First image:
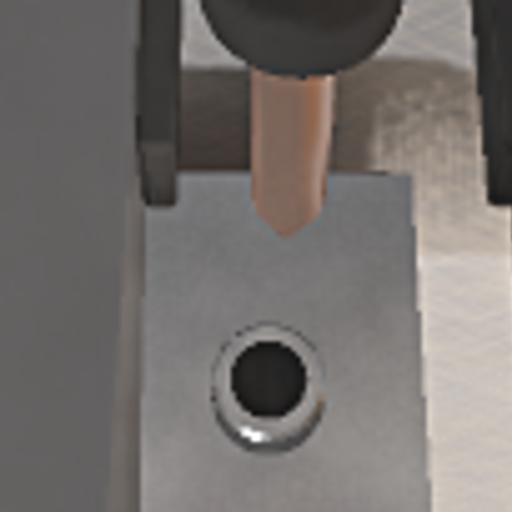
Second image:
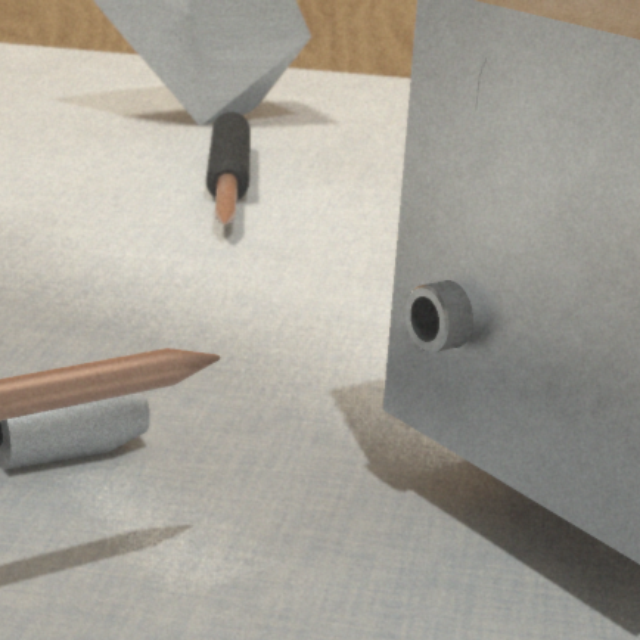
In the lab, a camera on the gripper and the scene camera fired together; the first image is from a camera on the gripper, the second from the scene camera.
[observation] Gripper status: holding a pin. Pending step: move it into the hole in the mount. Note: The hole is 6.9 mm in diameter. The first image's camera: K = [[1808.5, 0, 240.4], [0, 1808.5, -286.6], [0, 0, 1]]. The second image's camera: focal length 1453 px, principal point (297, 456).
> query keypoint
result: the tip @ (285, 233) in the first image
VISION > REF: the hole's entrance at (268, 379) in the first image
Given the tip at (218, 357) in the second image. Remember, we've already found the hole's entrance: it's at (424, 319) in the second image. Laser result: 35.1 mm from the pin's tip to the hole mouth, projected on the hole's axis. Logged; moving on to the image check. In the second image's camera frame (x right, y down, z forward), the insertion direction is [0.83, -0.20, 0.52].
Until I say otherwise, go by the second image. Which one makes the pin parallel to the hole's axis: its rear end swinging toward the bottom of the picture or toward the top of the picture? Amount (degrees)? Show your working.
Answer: Tip at (218, 357)
20 mm back along its center line: (85, 383)
If it were straight, that would be at (85, 383)
The difference has a component of 0.2 px toward the top of the picture
At about 7.8 px/mm, that's 0.2 / 7.8 = 0.0 mm
Its rear end leans asin(0.0 / 20) = 0° that way
Answer: 0°

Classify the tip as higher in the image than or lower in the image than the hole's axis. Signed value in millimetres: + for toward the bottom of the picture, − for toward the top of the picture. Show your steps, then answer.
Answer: Tip at (218, 357), hole at (424, 319)
Gap along the axis ≈ 35.1 mm
Pushed straight in, it lands at (421, 317)
Its miss has a component of 2.2 px toward the top of the picture
Scale that way ≈ 6.77 px/mm
Offset = 2.2 / 6.77 = 0.3 mm
Answer: -0.3
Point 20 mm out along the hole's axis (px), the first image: (272, 303)
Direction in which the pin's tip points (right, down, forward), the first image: [0.00, 0.60, 0.80]
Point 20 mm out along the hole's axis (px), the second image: (313, 341)
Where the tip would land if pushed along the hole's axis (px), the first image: (277, 379)
